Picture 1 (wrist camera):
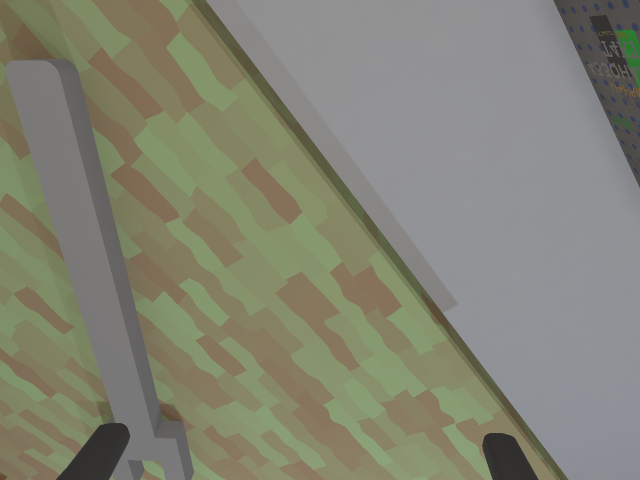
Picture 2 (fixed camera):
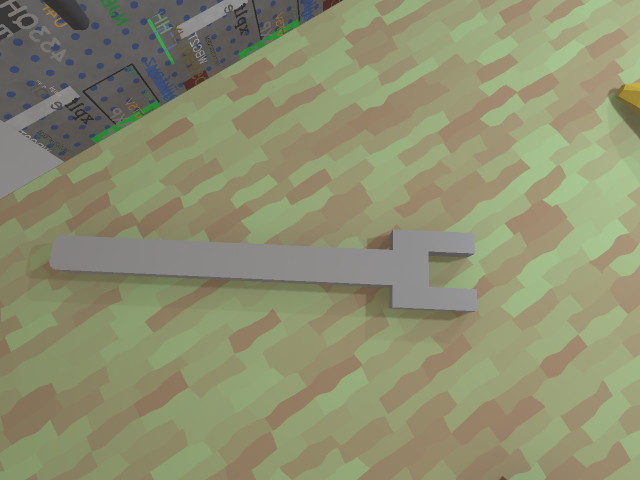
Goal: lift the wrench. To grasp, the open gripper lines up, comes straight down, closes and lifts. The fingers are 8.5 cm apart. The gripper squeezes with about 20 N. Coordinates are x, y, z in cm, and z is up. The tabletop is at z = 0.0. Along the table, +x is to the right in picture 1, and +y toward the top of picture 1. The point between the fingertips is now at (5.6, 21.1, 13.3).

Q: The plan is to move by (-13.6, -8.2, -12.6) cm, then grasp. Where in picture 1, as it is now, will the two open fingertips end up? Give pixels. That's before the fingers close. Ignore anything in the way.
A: (36, 339) and (170, 341)

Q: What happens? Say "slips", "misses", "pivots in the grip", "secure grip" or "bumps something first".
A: secure grip

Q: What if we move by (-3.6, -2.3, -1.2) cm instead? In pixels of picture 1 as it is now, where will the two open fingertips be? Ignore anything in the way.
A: (44, 445) and (328, 453)

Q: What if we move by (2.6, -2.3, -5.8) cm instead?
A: (275, 349) and (496, 353)
